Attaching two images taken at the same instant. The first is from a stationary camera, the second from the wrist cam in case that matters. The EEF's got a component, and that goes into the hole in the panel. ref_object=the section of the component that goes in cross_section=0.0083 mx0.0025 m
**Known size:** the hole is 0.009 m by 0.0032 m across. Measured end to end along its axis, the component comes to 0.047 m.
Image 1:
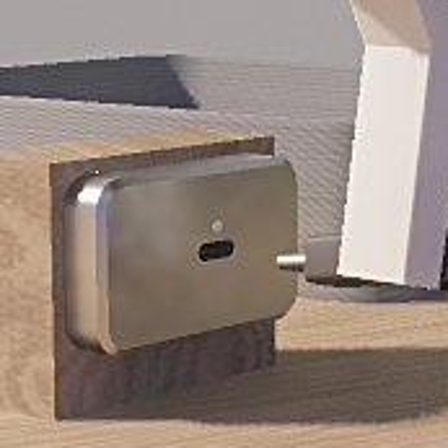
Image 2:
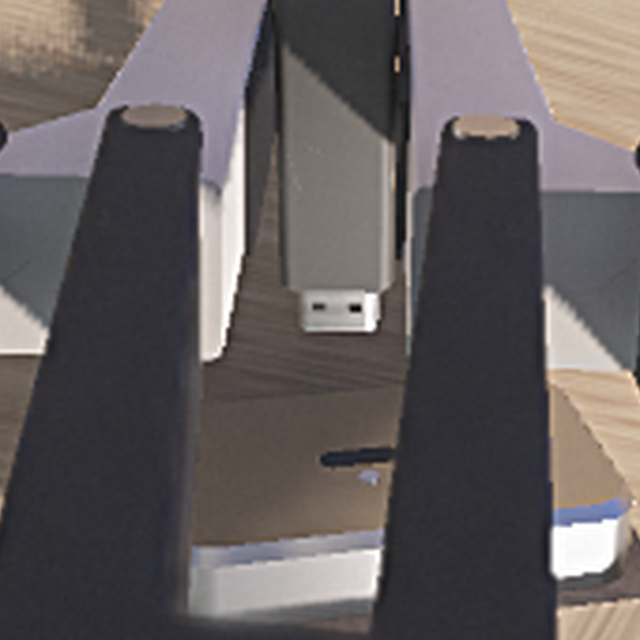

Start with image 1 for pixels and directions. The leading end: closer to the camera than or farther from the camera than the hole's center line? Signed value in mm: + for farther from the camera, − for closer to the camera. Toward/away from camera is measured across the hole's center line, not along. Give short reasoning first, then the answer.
Image 1: leading end at (291, 264), hole at (216, 250)
Image 2: leading end at (337, 325), hole at (360, 457)
Let g be the gap along the axis, d the offset away from image 1's camera, and s the offset downward in image 1
s ≈ 0.6 mm
In image 1 it looks 13.0 mm out along the axis: 0.73 g + 0.68 d = 13.0
In image 2 it looks -2.7 mm across the axis (right is positive): -1.0 d - 0.01 s = -2.7
Solving: g = 15.3 mm, d = 2.7 mm
=> +2.7
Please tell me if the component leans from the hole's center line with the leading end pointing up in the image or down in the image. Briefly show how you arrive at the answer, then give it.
Leading end at (291, 264)
10 mm back along its center line: (337, 261)
If it were straight, that would be at (335, 271)
The difference has a component of 10.0 px up in the image
At about 5.93 px/mm, that's 10.0 / 5.93 = 1.7 mm
Its rear end leans asin(1.7 / 10) = 10° that way, so its leading end points down in the image
=> Down
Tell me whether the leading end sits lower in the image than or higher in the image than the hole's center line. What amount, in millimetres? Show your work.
Leading end at (291, 264), hole at (216, 250)
Gap along the axis ≈ 15.2 mm
Pushed straight in, it lands at (226, 255)
Its miss has a component of 3.6 px down in the image
Scale that way ≈ 5.7 px/mm
Offset = 3.6 / 5.7 = 0.6 mm
=> Lower, 0.6 mm
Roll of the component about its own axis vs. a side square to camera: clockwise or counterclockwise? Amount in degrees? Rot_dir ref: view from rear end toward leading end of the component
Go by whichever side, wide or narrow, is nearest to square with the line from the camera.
Clockwise, 9°
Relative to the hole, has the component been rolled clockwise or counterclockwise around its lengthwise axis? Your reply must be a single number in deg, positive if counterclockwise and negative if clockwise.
-14
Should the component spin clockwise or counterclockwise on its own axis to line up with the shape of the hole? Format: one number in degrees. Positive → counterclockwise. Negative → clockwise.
+14
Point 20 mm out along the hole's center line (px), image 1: (302, 262)
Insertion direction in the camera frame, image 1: [-0.80, -0.09, 0.60]
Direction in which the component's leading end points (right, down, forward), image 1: [-0.82, 0.08, 0.57]
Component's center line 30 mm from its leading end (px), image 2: (336, 71)
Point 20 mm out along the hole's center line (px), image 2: (364, 287)
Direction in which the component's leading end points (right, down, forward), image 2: [-0.01, 0.87, 0.50]
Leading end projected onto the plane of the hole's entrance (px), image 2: (334, 453)
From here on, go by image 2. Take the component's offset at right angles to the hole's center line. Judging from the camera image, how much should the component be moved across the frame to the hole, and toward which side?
2.7 mm toward the right
